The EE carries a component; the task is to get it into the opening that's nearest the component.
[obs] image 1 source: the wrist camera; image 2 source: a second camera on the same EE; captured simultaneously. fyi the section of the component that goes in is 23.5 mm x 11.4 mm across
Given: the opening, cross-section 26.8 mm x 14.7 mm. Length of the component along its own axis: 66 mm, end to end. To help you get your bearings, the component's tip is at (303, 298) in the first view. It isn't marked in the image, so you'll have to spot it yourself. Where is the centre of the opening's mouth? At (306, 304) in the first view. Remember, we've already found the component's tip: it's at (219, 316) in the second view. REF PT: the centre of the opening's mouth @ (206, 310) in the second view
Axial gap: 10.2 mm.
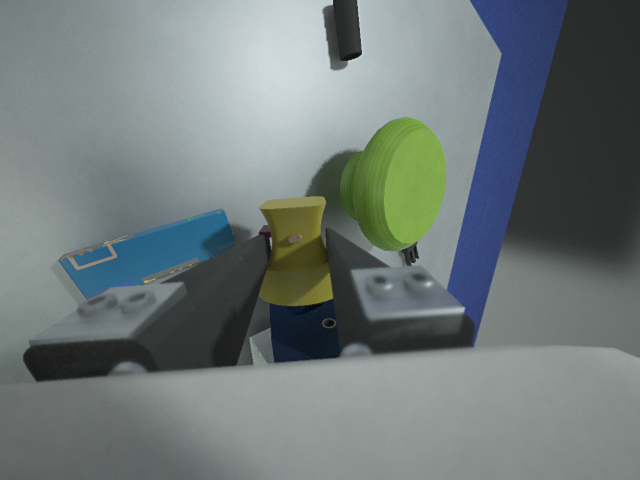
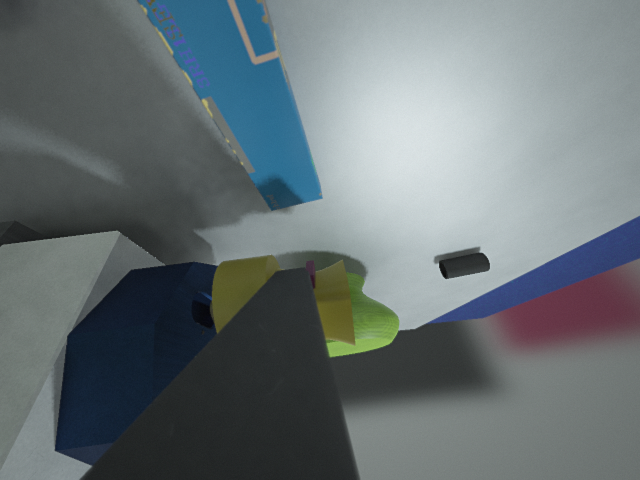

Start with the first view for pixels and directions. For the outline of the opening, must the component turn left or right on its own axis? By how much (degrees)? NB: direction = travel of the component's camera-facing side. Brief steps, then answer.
Across its leading end, its midline runs from (287, 299) to (320, 297)
Matched to the opening, that would run from (289, 305) to (316, 292)
So it's rolled about 35° left
Answer: Right, 35 deg

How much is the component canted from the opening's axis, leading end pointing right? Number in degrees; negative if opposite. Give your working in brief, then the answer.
Leading end at (303, 298)
50 mm back along its center line: (296, 228)
If it were straight, that would be at (298, 227)
The difference has a component of 2.1 px left
At about 1.66 px/mm, that's 2.1 / 1.66 = 1.3 mm
Its tail end leans asin(1.3 / 50) = 1° that way, so its leading end points right
Answer: 1

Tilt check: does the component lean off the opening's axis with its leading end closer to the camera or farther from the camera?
Farther

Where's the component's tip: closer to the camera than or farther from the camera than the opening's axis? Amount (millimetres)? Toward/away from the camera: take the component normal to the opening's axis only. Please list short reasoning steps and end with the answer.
The first view: leading end at (303, 298), opening at (306, 304)
The second view: leading end at (219, 316), opening at (206, 310)
Let g be the gap along the axis, d the offset away from the first view's camera, and s the offset to the right in the first view
s ≈ -1.6 mm
In the first view it looks 3.9 mm out along the axis: 0.83 g + 0.56 d = 3.9
In the second view it looks 3.8 mm across the axis (down is positive): -0.64 d + 0.77 s = 3.8
Solving: g = 10.0 mm, d = -7.9 mm
Answer: Closer, 7.9 mm
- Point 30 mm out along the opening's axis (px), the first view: (303, 266)
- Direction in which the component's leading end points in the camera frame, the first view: [0.06, 0.94, 0.33]
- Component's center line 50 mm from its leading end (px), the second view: (317, 304)
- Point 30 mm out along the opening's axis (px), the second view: (261, 303)
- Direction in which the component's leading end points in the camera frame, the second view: [-0.99, 0.13, 0.03]
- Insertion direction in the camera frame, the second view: [-0.99, 0.13, -0.02]
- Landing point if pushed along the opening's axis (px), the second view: (199, 319)
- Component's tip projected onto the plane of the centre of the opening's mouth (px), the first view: (304, 311)
